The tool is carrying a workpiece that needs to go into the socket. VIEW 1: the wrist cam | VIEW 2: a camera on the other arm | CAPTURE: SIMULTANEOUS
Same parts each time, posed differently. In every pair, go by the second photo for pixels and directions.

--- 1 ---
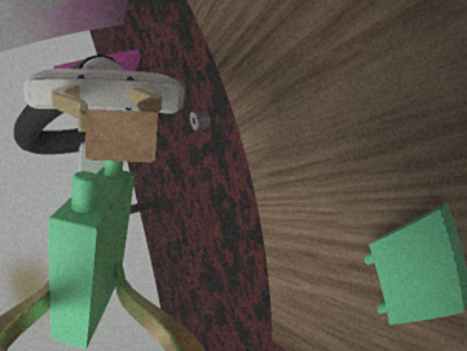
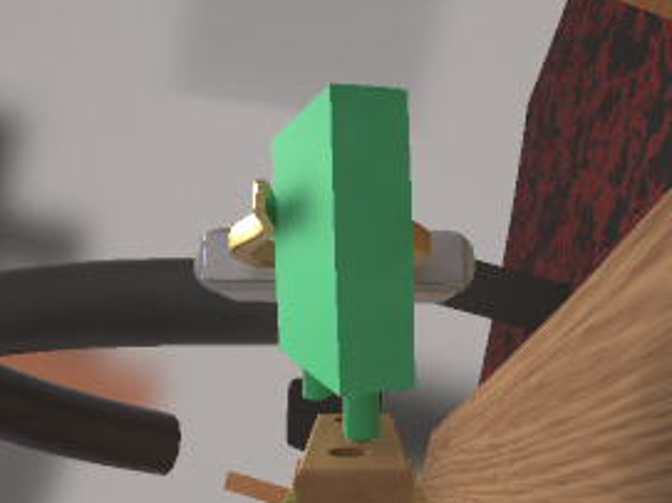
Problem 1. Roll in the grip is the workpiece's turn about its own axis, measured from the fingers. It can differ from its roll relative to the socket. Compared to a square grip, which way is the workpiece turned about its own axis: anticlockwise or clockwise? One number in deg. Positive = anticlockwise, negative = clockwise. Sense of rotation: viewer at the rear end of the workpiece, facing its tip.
20
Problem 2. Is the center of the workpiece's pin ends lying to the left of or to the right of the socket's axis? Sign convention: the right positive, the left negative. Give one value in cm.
-0.3
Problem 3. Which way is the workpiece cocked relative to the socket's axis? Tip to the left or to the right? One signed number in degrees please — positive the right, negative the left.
2
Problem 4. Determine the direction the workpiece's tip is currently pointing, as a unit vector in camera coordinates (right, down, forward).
[0.03, 0.99, 0.17]

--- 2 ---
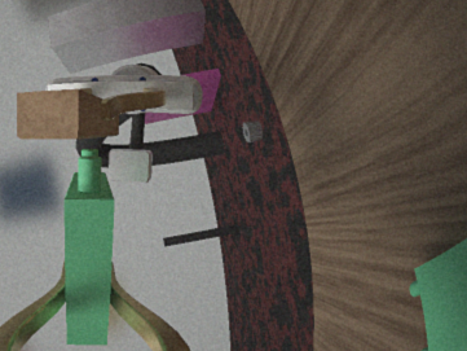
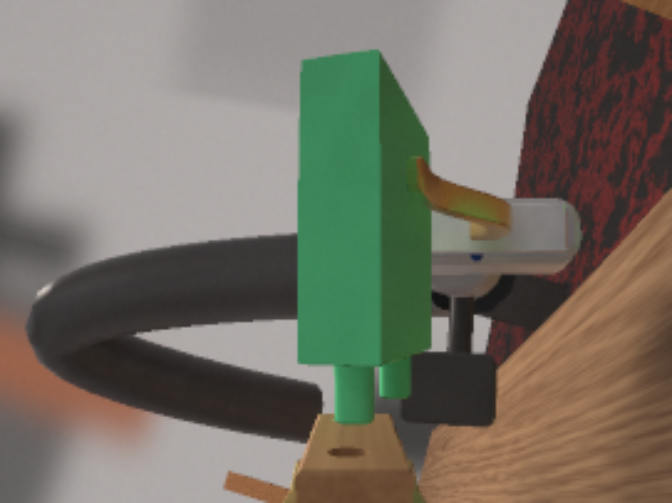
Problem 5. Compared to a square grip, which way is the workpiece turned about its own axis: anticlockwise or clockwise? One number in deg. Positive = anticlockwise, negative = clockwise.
0
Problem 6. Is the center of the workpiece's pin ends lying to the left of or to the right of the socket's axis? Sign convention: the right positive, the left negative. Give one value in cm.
0.7
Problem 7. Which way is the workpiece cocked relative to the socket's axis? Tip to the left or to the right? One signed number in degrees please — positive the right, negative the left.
0
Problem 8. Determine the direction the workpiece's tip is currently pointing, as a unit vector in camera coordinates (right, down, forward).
[0.00, 1.00, 0.04]
